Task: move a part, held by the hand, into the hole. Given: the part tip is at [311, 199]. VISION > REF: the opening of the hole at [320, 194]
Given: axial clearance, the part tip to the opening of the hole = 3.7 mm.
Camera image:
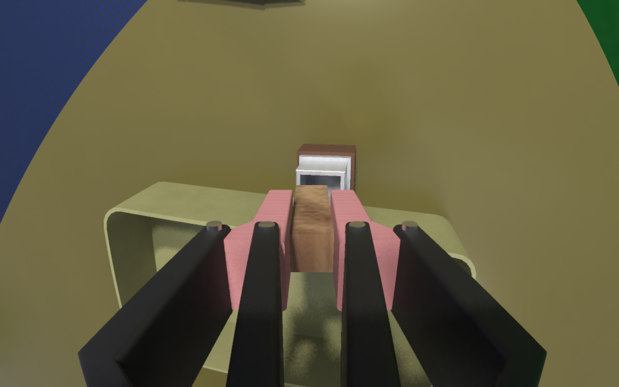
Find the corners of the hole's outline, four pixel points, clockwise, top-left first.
[300, 174], [340, 176], [339, 214], [300, 212]
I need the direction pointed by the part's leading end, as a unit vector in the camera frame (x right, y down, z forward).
[0.00, -0.32, 0.95]
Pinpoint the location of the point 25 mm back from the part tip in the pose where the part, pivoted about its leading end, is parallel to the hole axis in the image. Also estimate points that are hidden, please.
[303, 219]
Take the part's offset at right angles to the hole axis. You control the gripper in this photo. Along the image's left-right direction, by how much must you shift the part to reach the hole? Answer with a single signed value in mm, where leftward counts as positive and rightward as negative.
-3.1 mm
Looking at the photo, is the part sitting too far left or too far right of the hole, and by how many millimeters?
Too far left, 3.1 mm
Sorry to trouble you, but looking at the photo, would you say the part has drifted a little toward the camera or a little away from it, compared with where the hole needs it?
away
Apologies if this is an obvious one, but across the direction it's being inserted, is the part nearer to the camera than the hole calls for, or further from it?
further
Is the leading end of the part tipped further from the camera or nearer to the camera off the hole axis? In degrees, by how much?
3° further
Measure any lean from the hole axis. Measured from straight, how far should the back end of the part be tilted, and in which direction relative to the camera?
3°, away from the camera
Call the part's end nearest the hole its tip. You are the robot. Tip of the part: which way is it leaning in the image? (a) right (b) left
b
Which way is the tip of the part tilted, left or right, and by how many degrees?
Left, 7 degrees
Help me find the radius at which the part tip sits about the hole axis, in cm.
0.41
